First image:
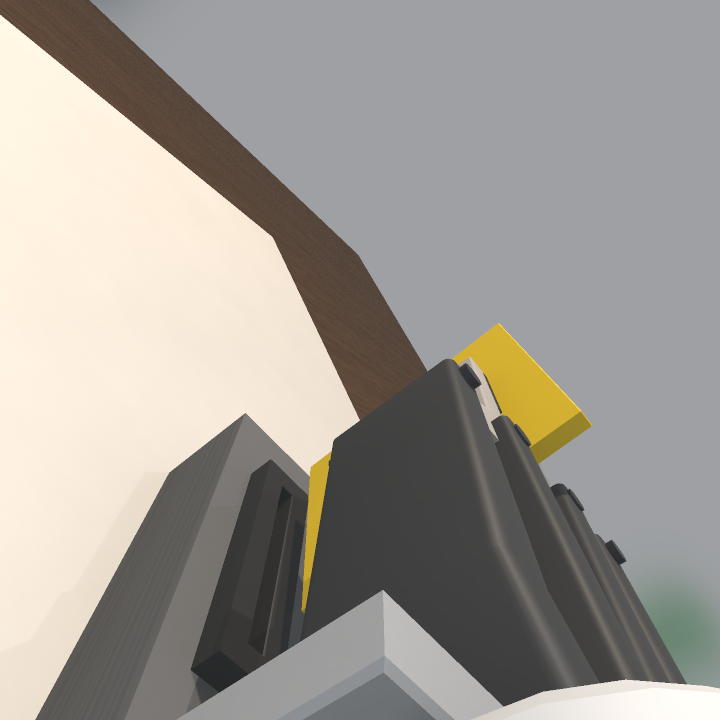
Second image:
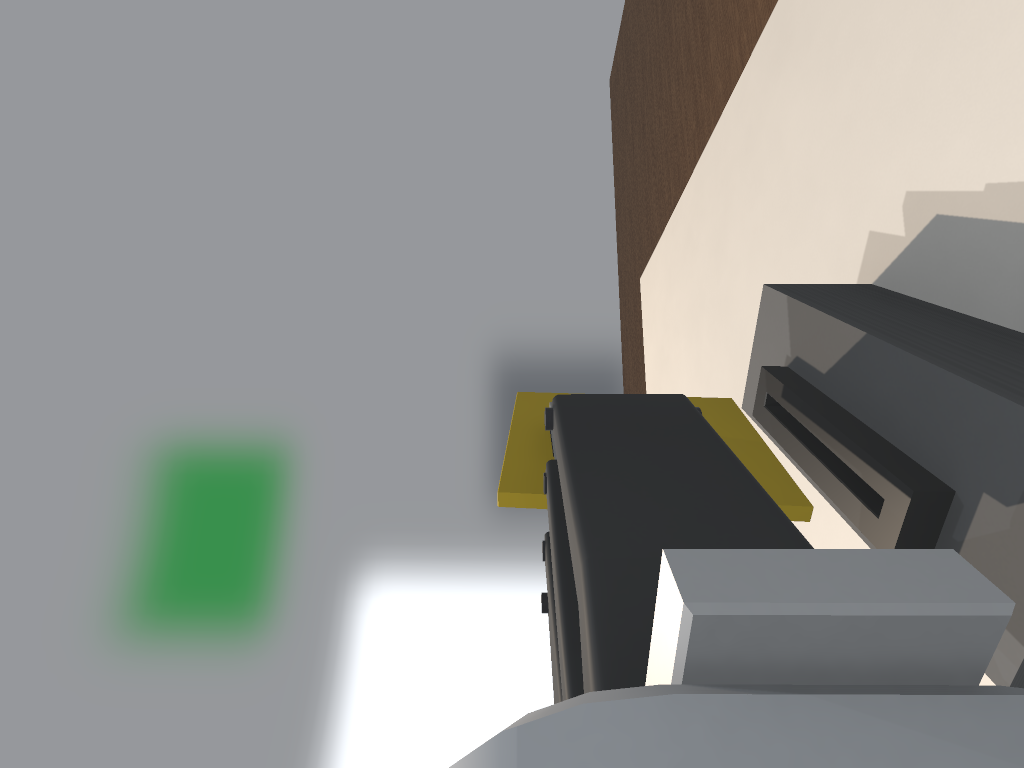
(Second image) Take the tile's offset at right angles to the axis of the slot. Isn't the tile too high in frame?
No
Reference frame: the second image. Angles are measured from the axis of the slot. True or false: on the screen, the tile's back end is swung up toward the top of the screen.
True
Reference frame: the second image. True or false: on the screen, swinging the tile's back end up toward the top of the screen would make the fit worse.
True
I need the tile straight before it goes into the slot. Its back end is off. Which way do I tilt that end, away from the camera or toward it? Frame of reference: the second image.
Toward the camera.
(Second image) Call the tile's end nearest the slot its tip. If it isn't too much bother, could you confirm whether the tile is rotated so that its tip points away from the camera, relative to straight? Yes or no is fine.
No
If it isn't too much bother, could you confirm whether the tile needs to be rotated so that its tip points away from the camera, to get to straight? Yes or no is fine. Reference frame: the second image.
Yes
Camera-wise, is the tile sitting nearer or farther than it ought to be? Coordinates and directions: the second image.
nearer
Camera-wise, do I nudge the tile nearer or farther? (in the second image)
farther
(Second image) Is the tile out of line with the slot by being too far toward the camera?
Yes
